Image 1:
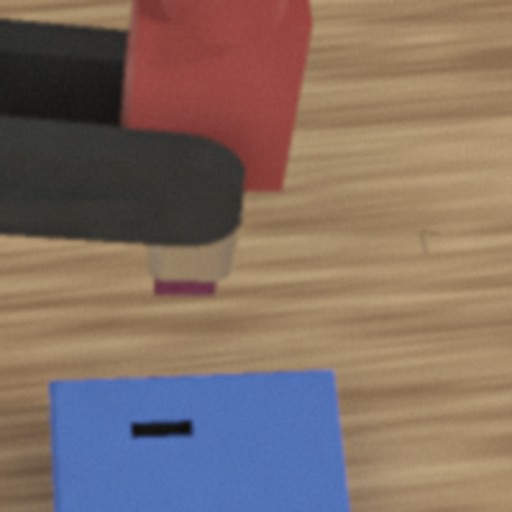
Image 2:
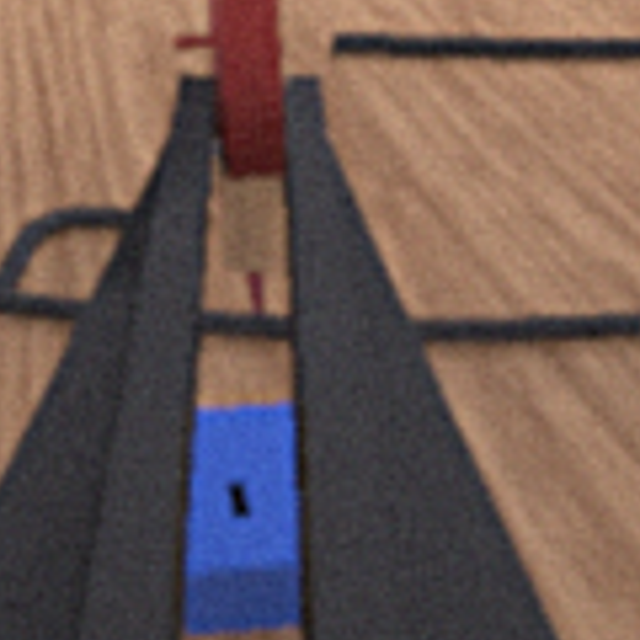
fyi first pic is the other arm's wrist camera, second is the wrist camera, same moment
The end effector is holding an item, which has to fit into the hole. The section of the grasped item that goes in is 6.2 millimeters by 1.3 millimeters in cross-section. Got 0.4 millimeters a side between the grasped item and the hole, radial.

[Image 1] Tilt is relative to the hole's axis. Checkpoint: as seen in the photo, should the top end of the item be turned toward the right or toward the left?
left

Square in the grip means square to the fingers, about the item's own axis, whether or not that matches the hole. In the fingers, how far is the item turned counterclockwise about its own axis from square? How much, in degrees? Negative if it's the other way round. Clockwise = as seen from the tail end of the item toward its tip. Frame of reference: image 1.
8

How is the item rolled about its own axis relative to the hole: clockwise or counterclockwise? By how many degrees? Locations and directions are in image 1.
0°

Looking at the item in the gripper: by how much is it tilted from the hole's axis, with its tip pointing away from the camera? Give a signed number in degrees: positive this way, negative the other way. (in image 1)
-3

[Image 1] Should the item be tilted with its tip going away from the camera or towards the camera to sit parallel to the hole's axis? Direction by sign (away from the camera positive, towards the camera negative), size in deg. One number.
3

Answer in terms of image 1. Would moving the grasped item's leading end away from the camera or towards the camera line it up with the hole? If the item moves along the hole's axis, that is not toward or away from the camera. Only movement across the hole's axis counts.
away

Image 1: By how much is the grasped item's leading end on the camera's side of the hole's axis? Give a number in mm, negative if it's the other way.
1.7
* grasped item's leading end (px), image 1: x=183, y=291
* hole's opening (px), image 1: x=162, y=429
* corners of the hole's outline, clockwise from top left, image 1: x=130, y=422, x=192, y=419, x=193, y=436, x=131, y=438
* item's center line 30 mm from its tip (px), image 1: x=211, y=83
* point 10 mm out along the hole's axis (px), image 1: x=163, y=381
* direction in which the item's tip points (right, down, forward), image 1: [-0.09, 0.49, 0.86]
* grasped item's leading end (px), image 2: x=255, y=299
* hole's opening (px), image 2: x=238, y=500
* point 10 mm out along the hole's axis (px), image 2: x=239, y=439
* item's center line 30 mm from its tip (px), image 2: x=244, y=56
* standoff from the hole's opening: 29.6 mm
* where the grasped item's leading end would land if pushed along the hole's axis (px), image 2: x=252, y=490
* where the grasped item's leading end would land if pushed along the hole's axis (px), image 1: x=177, y=442

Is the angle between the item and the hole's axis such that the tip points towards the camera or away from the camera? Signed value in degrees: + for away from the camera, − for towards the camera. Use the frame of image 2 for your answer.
-3

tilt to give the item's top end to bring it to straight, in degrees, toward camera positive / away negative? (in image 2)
+3°
